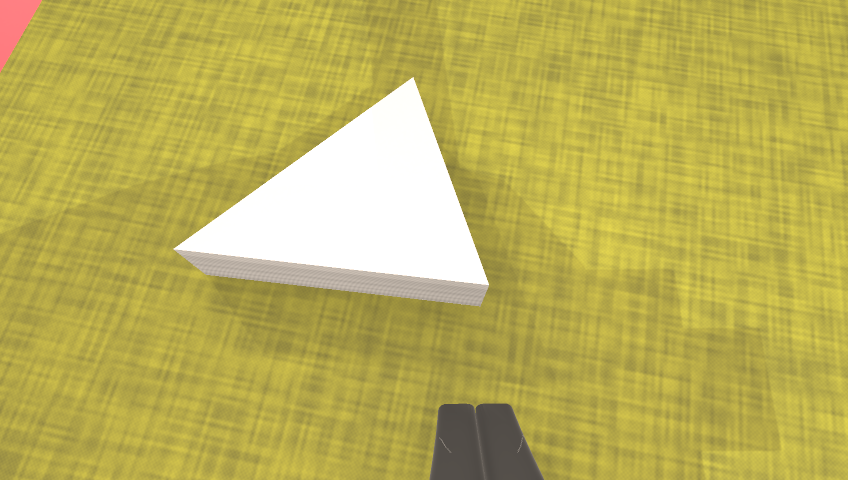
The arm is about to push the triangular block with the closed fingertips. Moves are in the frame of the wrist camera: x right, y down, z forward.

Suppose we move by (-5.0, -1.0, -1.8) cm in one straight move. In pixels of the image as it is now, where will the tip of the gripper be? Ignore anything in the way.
(172, 386)

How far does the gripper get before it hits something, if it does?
All the way

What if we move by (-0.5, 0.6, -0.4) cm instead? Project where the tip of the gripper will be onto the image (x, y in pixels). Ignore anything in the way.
(447, 449)

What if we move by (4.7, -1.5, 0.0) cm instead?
(721, 334)
